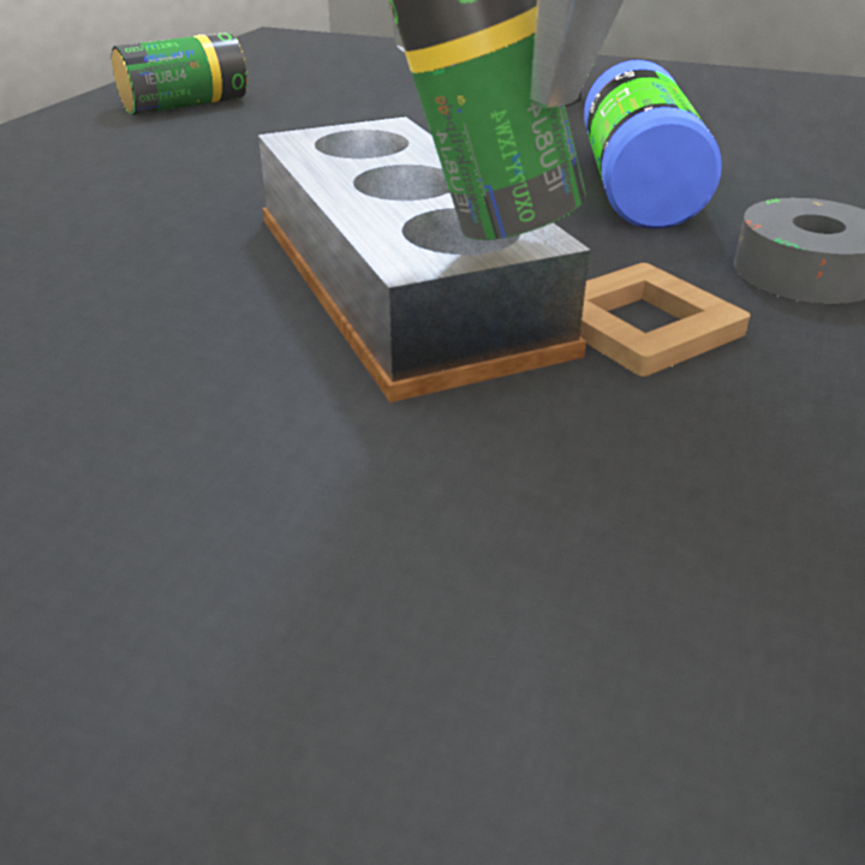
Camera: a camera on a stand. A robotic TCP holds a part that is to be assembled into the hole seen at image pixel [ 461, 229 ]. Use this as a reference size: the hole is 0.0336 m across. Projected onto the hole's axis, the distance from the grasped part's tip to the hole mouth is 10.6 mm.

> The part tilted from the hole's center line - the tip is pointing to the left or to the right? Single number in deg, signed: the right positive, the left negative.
+19
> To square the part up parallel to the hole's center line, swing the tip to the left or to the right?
Left
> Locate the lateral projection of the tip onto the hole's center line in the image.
(462, 193)
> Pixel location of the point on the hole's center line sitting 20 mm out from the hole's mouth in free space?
(462, 158)
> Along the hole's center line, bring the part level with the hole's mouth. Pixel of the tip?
(520, 251)
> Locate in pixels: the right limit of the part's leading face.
(585, 195)
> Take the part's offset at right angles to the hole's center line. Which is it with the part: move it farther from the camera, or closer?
Move it farther from the camera, 13.6 mm.
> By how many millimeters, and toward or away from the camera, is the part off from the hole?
13.6 mm toward the camera.
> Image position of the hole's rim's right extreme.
(521, 231)
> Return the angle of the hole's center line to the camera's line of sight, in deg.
67
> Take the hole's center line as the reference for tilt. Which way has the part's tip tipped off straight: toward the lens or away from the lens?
Toward the lens, by 4°.
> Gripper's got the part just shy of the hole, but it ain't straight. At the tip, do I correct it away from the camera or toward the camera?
Away
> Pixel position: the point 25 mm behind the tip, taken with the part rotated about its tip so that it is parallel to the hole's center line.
(529, 114)
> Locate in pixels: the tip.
(523, 213)
